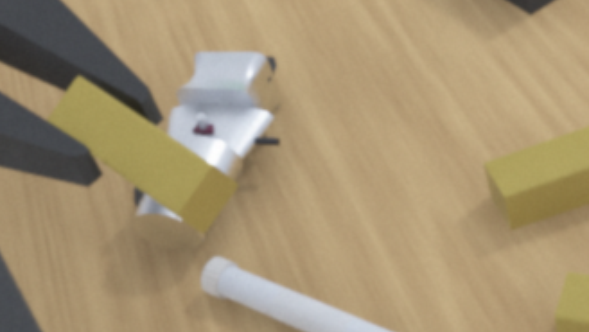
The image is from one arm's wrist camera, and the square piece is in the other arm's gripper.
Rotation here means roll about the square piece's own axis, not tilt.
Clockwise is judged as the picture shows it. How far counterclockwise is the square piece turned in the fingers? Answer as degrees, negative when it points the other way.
21
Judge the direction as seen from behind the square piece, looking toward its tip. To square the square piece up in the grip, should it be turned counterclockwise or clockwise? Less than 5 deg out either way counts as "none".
counterclockwise
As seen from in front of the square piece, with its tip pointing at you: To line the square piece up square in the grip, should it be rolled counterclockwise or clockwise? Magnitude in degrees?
clockwise, 21 deg
